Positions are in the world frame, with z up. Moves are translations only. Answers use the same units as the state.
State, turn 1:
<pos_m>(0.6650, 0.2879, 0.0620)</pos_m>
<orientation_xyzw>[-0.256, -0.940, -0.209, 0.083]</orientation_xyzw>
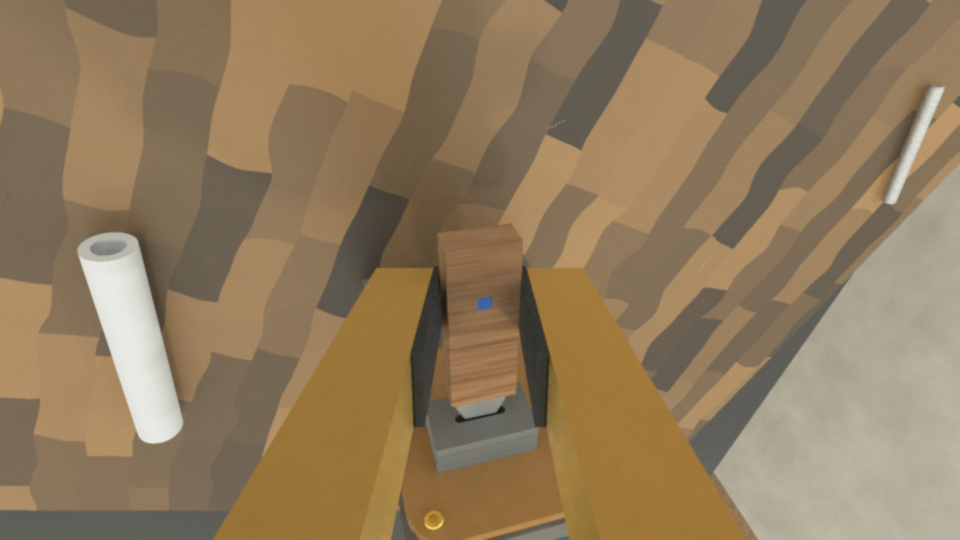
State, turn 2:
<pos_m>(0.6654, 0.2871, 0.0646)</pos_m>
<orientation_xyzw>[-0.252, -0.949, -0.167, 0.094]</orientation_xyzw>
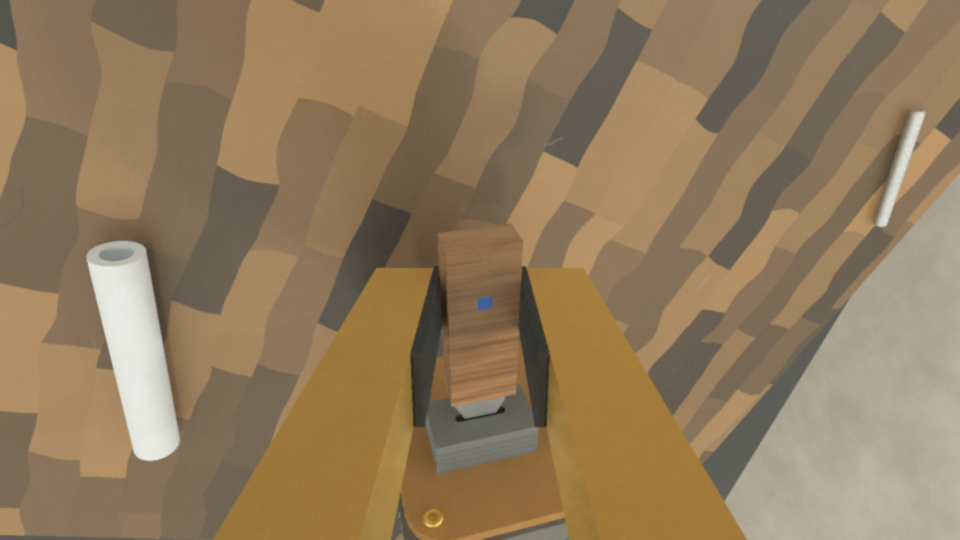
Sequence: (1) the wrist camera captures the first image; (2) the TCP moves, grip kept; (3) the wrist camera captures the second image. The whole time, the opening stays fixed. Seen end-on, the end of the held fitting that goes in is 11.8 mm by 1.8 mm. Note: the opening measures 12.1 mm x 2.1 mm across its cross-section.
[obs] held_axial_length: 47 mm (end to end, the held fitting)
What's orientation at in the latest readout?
[-0.252, -0.949, -0.167, 0.094]

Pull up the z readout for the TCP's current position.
0.0646
